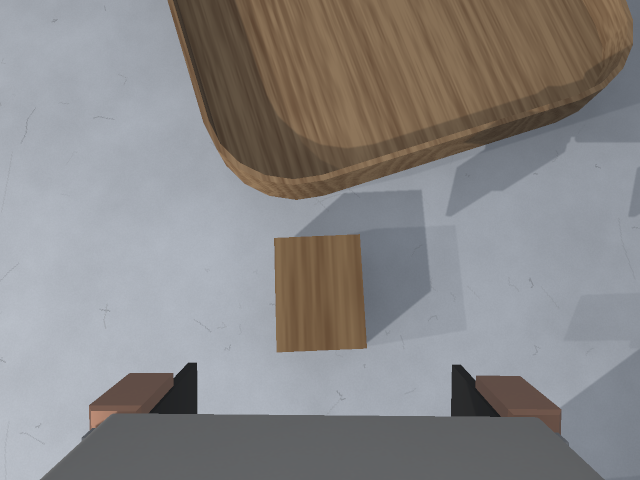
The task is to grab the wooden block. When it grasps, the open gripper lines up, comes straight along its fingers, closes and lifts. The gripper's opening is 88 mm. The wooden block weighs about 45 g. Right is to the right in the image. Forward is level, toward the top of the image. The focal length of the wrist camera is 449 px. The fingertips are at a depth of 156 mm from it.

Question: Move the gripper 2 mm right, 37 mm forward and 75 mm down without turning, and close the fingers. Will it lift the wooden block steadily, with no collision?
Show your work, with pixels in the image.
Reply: Open fingertips: (244, 301) and (410, 302)
Their height above the table: 14 mm
Way in: clear.
The fingers overlap it by 19 mm from their tips.
Width at the pads: 44 mm
Once gripped, the pads press on it head-on.
Weight: about 45 g
Center of mass: (319, 294)
The pads can hold that.
Answer: Yes.
